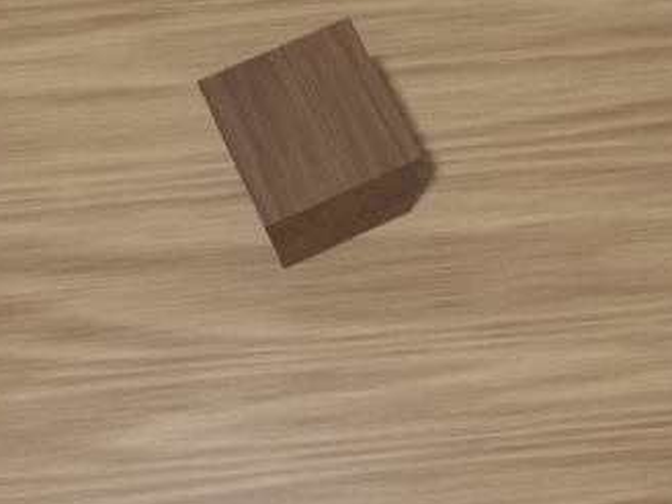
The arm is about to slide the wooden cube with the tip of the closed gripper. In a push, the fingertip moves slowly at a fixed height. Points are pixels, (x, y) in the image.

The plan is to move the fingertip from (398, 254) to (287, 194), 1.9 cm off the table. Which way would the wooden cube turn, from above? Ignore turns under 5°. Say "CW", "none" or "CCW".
CW
